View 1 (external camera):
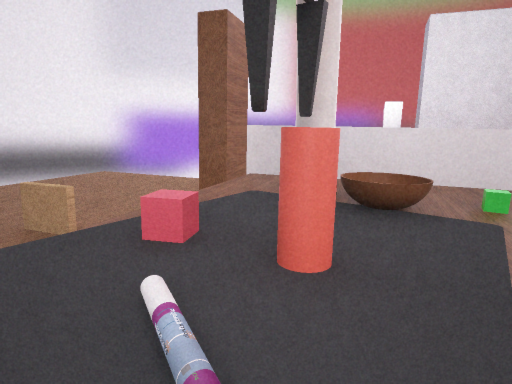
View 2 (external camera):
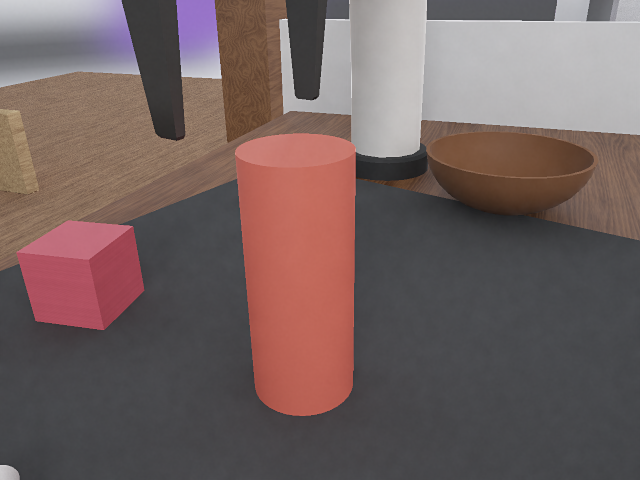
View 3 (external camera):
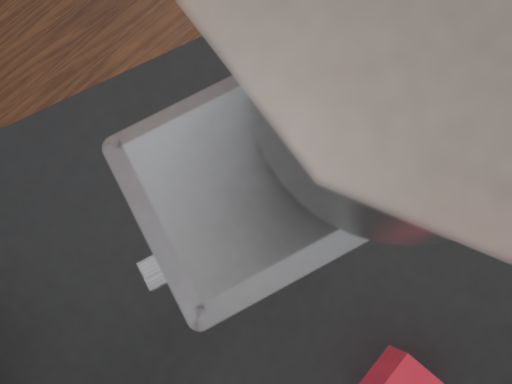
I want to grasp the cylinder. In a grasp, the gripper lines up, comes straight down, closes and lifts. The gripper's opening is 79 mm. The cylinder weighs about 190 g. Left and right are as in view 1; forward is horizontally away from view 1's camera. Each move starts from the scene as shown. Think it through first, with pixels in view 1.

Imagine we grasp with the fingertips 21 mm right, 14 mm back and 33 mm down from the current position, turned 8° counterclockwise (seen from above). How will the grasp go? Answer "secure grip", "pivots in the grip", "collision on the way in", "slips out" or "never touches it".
Open fingertips: (294, 157) and (321, 152)
Their height above the table: 95 mm
Way in: clear.
The fingers overlap it by 22 mm from their tips.
Width at the pads: 48 mm
Once gripped, the pads press on it head-on.
Weight: about 190 g
Center of mass: (307, 197), 1 mm horizontally from the middle of where it's gripped
The pads can hold that.
Answer: secure grip

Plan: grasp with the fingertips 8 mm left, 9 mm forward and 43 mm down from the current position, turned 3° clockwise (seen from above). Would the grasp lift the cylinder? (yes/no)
Open fingertips: (247, 166) and (295, 160)
Their height above the table: 85 mm
Way in: clear.
Between the pads: nothing. They close 6 mm to the side of it.
Answer: no

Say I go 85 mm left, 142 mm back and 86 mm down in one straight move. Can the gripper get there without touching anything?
Path of the gripper's tip: (285, 114) to (130, 276)
Height above the table: 128 mm to 42 mm
After 27 mm, a finger hits the cylinder at (298, 127).
Answer: No

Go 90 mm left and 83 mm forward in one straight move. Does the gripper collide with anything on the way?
Path of the gripper's tip: (285, 114) to (197, 116)
Height above the table: 128 mm to 128 mm
Nothing is in the way.
Answer: No

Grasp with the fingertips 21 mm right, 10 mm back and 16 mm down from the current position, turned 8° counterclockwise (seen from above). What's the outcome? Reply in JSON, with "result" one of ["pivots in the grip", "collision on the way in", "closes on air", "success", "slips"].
Open fingertips: (296, 133) and (322, 133)
Their height above the table: 113 mm
Way in: clear.
The fingers overlap it by 5 mm from their tips.
Width at the pads: 47 mm
Once gripped, the pads press on it head-on.
Weight: about 190 g
Center of mass: (307, 197), 1 mm horizontally from the middle of where it's gripped
The pads can hold that.
Answer: {"result": "success"}

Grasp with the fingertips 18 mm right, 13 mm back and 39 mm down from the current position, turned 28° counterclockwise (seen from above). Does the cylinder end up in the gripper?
Open fingertips: (309, 167) and (303, 158)
Their height above the table: 89 mm
Way in: clear.
The fingers overlap it by 29 mm from their tips.
Width at the pads: 47 mm
Once gripped, the pads press on it head-on.
Weight: about 190 g
Center of mass: (307, 197), 3 mm horizontally from the middle of where it's gripped
The pads can hold that.
Answer: Yes

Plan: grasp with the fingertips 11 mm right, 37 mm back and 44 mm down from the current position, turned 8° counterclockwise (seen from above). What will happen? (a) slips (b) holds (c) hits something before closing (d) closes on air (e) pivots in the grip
Open fingertips: (283, 177) and (314, 166)
Their height above the table: 84 mm
Way in: a finger hits the cylinder at (311, 128).
Answer: c

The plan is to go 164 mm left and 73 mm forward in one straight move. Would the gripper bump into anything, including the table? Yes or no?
Path of the gripper's tip: (285, 114) to (126, 114)
Height above the table: 128 mm to 128 mm
Nothing is in the way.
Answer: No
